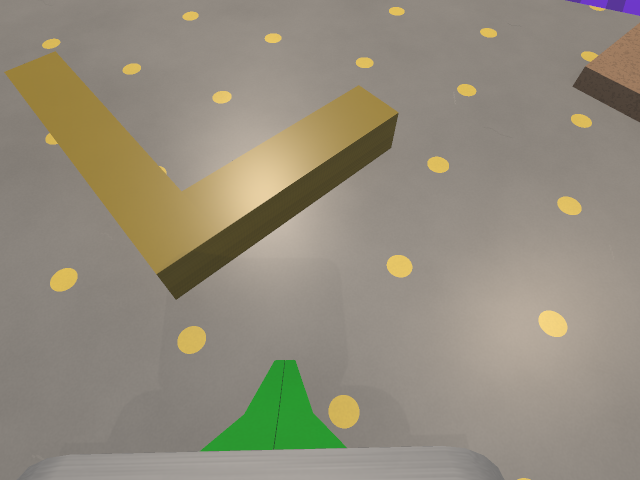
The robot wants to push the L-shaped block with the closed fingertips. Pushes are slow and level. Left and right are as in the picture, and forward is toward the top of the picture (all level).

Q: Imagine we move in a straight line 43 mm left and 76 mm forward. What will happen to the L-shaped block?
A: It slides along with almost no turn.

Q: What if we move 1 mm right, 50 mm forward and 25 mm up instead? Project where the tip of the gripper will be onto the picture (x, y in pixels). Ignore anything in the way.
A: (290, 190)
